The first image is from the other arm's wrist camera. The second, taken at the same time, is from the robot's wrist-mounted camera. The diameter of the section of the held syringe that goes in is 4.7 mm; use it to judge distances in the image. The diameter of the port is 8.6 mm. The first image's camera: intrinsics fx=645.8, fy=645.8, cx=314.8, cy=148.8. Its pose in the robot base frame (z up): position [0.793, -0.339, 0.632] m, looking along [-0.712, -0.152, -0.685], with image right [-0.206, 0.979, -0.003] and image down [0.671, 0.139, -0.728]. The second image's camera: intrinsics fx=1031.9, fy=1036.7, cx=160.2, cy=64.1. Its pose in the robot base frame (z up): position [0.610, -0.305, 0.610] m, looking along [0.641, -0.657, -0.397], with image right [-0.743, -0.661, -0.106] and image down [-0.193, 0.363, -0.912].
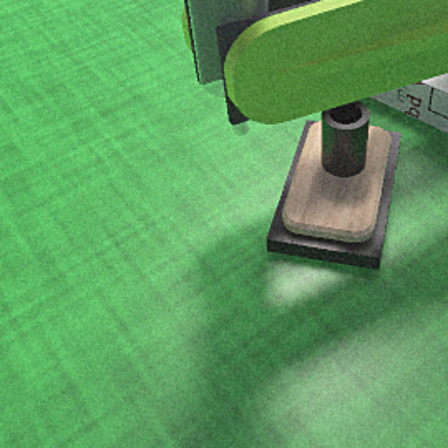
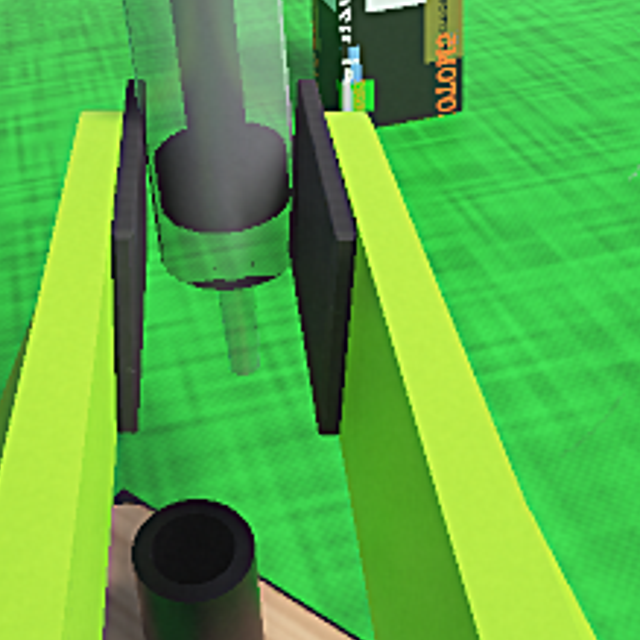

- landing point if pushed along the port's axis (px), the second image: (245, 366)
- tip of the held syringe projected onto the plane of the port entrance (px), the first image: (241, 131)
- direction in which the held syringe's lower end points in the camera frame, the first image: [-0.01, 0.72, 0.70]
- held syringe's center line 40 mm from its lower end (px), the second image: (210, 72)
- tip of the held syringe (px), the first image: (241, 130)
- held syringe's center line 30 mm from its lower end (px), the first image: (231, 30)
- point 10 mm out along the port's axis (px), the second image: (183, 472)
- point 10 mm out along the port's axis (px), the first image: (346, 82)
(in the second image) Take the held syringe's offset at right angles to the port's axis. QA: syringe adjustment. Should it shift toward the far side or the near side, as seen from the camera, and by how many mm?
Near side, 26.3 mm
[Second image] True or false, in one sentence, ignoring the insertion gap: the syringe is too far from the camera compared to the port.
True, it is too far from the camera.
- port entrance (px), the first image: (345, 113)
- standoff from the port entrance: 0.2 mm
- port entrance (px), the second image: (193, 547)
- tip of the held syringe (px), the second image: (244, 365)
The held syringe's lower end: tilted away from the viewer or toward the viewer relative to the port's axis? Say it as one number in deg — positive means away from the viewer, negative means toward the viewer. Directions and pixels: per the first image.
1
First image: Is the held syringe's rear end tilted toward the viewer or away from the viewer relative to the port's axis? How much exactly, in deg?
toward, 1°
